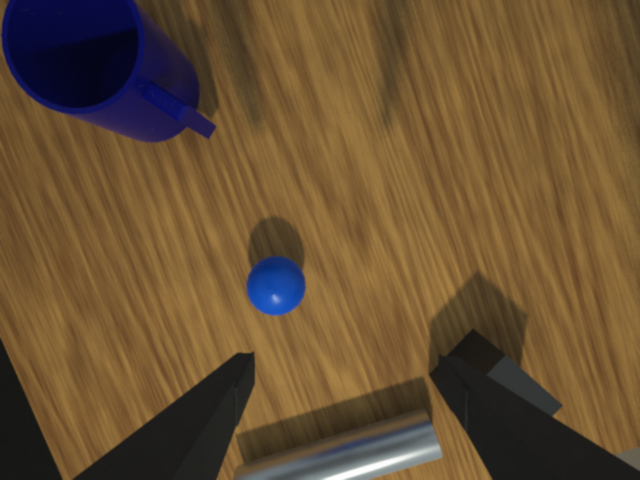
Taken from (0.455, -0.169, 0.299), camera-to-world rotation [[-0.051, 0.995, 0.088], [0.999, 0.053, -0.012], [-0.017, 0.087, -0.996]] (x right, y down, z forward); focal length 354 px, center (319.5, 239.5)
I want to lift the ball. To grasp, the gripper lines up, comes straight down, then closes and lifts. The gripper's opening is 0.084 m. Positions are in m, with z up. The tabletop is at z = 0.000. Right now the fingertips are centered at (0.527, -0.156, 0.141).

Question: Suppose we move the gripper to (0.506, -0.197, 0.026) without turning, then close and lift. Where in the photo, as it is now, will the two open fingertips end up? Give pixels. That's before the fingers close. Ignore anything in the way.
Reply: (233, 273) and (340, 274)

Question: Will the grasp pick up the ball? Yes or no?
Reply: Yes

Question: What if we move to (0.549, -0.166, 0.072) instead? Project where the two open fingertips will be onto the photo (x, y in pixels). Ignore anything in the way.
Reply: (259, 351) and (386, 353)

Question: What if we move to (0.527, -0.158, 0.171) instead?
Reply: (233, 401) and (456, 405)
